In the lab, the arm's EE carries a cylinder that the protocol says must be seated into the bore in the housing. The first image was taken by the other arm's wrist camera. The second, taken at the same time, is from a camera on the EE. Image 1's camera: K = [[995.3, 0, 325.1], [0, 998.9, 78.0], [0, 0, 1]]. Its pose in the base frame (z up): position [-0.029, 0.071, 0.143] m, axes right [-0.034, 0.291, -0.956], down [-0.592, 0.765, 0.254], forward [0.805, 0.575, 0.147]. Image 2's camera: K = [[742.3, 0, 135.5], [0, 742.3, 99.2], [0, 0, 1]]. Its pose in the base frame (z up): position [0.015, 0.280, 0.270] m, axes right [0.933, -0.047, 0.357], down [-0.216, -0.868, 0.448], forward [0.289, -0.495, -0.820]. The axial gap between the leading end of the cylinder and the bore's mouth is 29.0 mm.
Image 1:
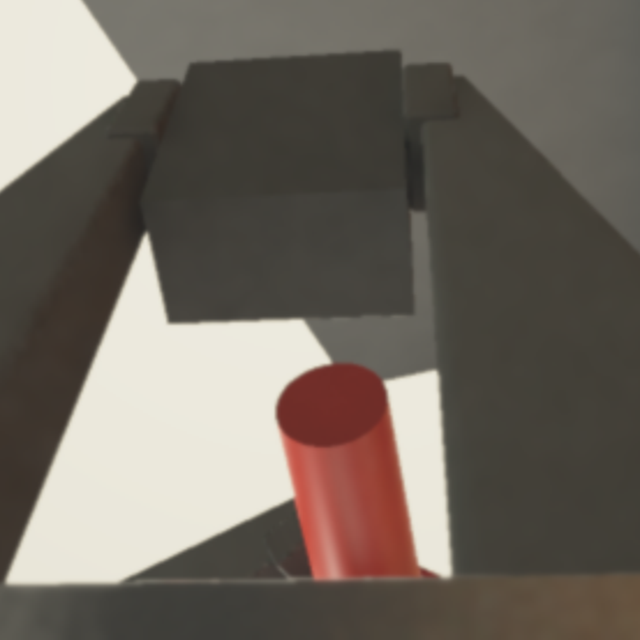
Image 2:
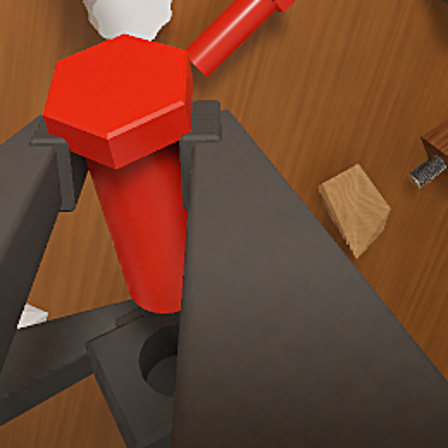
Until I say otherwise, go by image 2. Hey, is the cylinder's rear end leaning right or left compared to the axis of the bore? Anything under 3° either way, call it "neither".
left
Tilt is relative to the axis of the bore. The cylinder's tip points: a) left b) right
b
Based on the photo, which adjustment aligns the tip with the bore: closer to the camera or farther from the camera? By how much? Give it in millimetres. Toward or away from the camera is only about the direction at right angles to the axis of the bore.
1.6 mm closer
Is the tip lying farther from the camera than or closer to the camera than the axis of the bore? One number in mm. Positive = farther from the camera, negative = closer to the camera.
1.6
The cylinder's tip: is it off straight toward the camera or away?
Toward, by 3°.
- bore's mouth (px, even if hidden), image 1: (296, 233)
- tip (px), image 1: (331, 402)
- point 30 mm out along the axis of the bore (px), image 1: (320, 413)
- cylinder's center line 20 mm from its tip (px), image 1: (353, 508)
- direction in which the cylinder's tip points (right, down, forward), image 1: [-0.16, -0.89, -0.42]
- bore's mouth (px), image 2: (177, 359)
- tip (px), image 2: (167, 276)
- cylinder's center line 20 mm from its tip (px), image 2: (149, 207)
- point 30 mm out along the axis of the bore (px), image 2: (166, 281)
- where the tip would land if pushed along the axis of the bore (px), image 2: (177, 352)
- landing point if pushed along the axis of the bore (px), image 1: (309, 229)
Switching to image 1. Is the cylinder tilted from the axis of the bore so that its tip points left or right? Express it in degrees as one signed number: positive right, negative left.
-4
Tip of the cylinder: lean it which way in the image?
Right
